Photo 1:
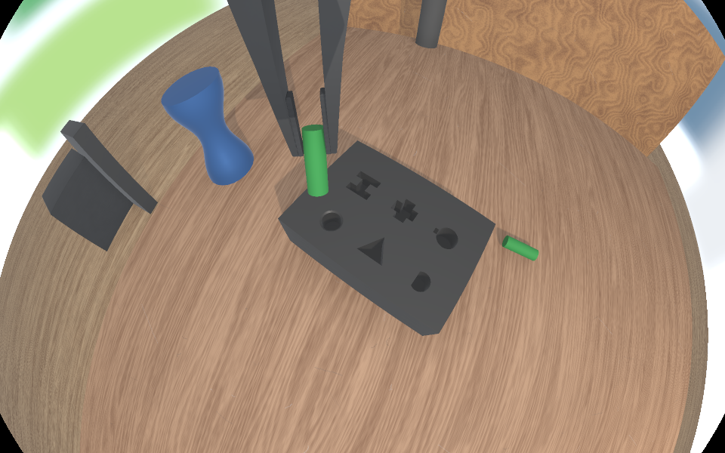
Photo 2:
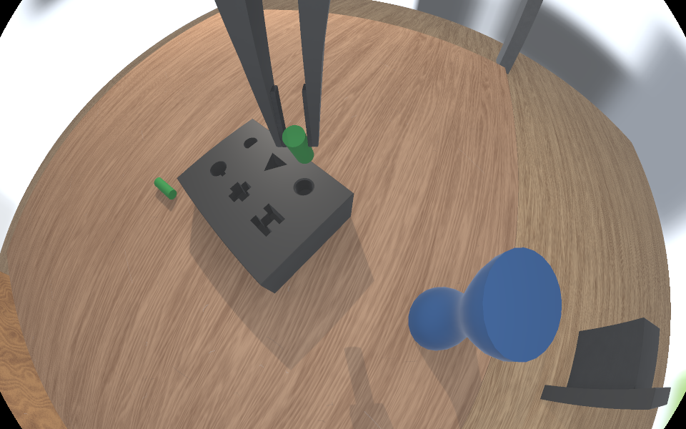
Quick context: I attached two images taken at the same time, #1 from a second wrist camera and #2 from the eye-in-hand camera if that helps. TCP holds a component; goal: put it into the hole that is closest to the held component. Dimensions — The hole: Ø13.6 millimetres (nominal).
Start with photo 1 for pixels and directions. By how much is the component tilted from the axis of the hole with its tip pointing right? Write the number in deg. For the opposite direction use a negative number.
-5

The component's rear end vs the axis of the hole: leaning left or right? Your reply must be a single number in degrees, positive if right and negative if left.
5

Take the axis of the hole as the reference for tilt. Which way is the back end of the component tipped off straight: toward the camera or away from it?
The back end is tipped away from the camera.

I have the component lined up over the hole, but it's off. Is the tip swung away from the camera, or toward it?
Toward the camera.
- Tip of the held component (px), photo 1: (318, 191)
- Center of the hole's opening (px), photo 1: (331, 220)
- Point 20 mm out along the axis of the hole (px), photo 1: (328, 205)
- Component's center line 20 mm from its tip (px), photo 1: (315, 156)
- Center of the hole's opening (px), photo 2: (303, 186)
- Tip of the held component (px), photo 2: (304, 154)
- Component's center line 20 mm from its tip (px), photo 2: (299, 145)
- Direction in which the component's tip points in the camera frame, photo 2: [0.00, 0.02, 1.00]
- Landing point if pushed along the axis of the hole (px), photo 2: (309, 186)
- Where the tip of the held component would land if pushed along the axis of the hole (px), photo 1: (324, 221)

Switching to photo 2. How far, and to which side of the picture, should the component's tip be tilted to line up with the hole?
7° to the left

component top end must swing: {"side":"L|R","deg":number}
{"side":"R","deg":7}
